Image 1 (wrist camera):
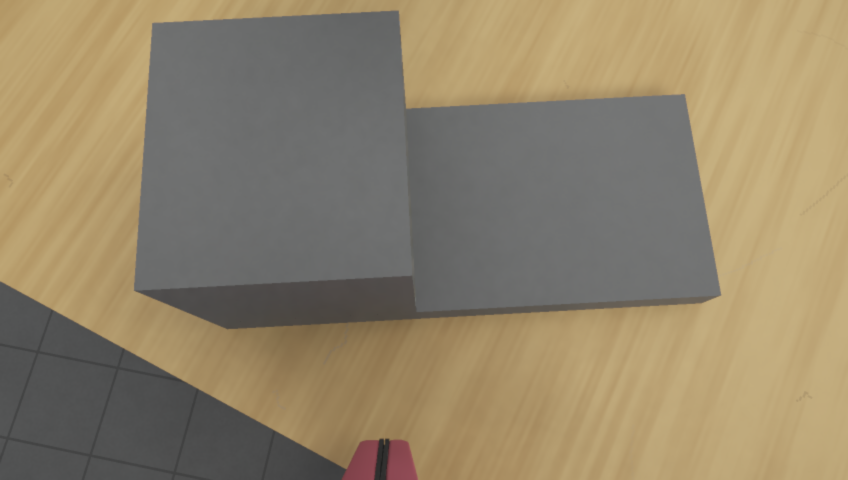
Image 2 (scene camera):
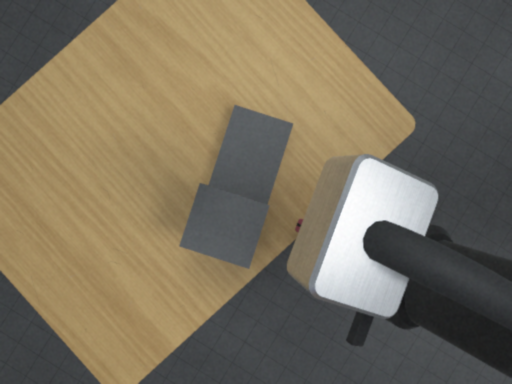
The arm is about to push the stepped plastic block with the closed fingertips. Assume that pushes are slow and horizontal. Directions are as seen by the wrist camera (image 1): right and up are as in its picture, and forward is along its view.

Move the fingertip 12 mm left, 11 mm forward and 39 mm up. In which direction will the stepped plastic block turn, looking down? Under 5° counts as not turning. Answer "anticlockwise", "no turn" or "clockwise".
clockwise

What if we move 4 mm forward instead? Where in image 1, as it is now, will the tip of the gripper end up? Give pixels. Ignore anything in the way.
[385, 441]
